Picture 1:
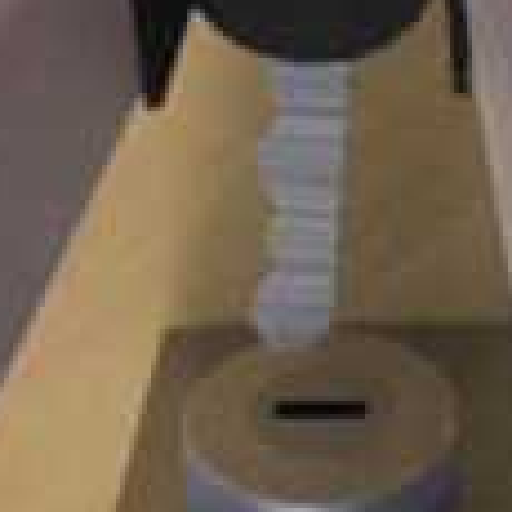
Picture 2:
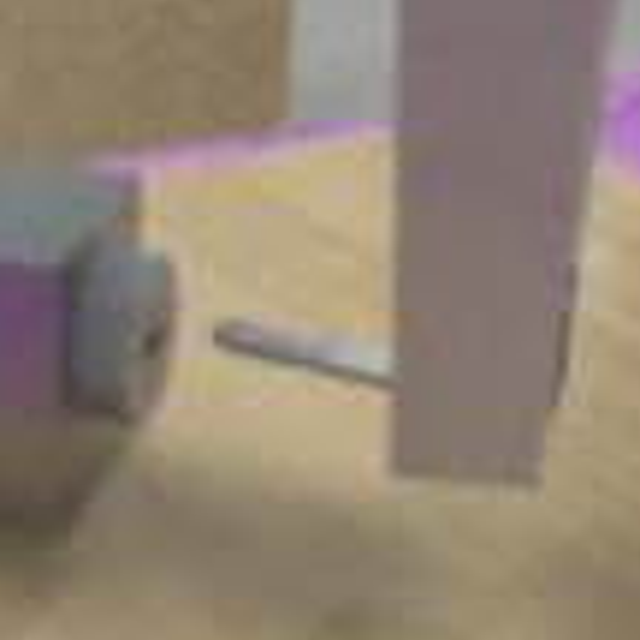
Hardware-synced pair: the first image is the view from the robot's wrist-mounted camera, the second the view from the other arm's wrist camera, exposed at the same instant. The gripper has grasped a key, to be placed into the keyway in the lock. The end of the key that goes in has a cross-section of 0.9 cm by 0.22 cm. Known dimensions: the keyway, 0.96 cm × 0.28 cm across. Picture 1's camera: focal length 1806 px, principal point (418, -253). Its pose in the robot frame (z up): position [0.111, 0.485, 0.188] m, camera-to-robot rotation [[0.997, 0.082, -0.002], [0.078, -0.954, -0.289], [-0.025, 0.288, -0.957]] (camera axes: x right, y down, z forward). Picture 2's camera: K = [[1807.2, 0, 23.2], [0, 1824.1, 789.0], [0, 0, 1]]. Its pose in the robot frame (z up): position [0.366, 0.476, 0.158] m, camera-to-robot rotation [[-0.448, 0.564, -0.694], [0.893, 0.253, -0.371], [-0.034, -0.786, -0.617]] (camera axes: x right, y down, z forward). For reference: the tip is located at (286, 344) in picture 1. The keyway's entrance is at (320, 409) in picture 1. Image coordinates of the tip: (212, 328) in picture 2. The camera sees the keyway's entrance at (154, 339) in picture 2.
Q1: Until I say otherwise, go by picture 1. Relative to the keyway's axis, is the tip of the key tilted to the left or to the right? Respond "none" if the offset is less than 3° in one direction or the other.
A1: Left

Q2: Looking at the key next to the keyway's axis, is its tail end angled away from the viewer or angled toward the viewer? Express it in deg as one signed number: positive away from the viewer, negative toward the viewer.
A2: 3

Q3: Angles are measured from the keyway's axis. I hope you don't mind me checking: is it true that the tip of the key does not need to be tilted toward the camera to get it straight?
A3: Yes

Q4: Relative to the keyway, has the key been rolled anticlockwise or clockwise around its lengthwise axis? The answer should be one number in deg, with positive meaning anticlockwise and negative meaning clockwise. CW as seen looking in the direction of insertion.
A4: 0

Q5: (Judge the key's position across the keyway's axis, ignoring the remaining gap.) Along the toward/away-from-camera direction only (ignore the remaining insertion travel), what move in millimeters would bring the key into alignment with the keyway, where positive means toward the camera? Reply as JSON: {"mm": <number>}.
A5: {"mm": -1.5}
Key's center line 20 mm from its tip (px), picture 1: (297, 161)
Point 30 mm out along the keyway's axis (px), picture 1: (309, 149)
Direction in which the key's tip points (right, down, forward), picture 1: [-0.07, 0.97, 0.22]
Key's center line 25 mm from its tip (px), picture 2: (357, 362)
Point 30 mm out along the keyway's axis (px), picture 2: (332, 362)
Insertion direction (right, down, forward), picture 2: [-0.93, -0.20, 0.30]
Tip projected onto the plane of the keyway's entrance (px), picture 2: (160, 321)
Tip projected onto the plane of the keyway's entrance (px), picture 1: (289, 421)

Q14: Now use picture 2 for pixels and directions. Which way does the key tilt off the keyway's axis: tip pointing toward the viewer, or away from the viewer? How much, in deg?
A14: 3° away

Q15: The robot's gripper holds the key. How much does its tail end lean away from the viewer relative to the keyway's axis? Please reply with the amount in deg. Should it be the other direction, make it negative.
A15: -3
